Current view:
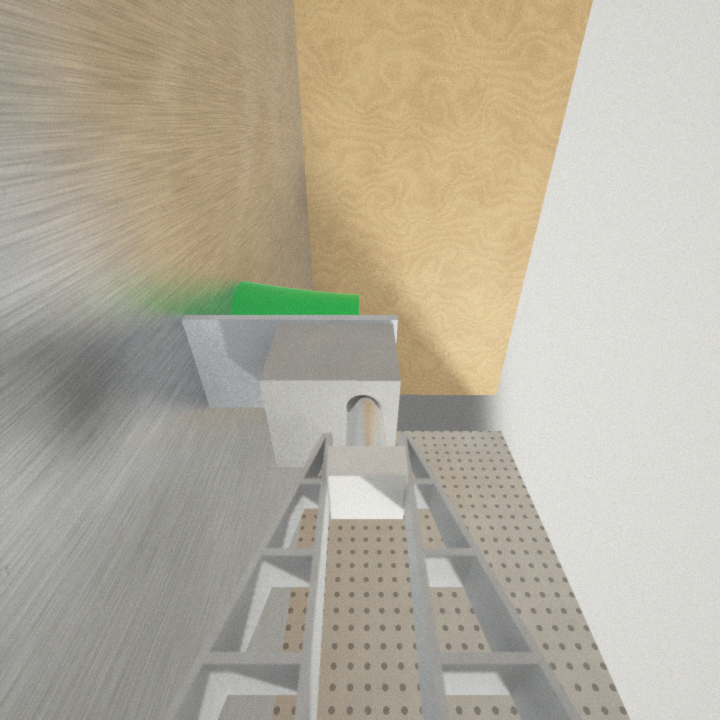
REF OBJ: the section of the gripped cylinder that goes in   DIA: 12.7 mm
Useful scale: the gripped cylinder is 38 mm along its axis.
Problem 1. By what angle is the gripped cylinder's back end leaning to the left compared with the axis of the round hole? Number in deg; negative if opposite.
0
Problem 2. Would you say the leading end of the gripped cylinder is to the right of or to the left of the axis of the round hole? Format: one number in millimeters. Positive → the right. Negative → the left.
1.2
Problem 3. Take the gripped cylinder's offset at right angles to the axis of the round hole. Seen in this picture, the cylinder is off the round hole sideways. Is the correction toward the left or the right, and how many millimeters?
Toward the left, 1.2 mm
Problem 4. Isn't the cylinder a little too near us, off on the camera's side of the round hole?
Yes
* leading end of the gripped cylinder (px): [365, 403]
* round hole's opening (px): [362, 408]
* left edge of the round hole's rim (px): [346, 409]
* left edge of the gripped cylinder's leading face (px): [357, 403]
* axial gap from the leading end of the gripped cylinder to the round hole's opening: 11.5 mm
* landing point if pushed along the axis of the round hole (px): [365, 382]
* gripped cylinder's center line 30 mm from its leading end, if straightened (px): [366, 475]
